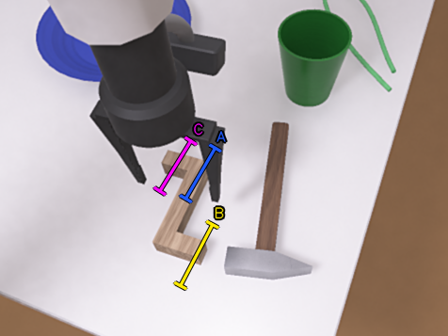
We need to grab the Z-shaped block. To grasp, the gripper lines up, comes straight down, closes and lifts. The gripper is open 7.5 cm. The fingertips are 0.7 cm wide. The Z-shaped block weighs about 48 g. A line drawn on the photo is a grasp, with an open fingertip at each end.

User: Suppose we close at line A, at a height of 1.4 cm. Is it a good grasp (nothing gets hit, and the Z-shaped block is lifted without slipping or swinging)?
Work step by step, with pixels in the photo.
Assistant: Open fingertips: (185, 198) and (215, 148)
Way in: a finger hits the Z-shaped block at (186, 196).
Answer: No.
